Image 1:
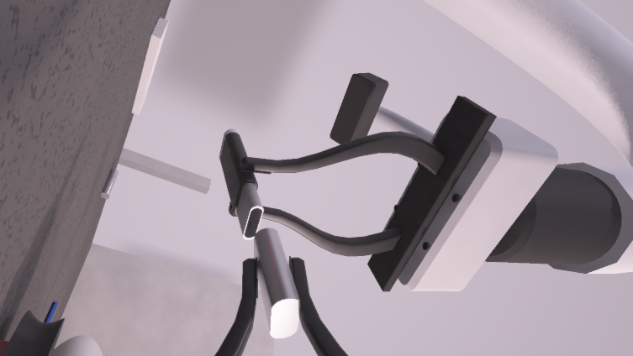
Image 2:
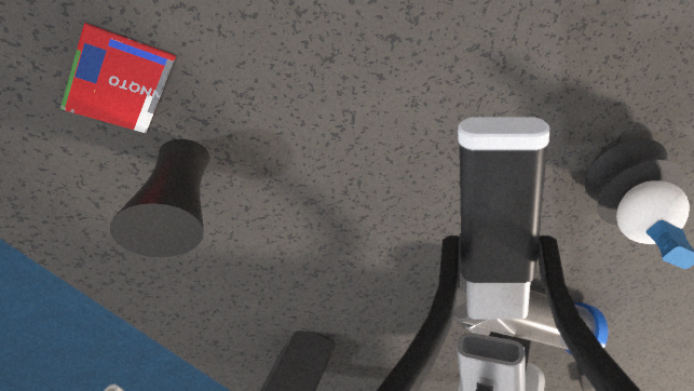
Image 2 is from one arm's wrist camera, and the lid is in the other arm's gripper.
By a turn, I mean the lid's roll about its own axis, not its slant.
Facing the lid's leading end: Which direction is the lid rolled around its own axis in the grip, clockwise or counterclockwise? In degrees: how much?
counterclockwise, 1 degree

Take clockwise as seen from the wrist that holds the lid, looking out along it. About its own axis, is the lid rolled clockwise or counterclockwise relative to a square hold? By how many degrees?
clockwise, 1 degree
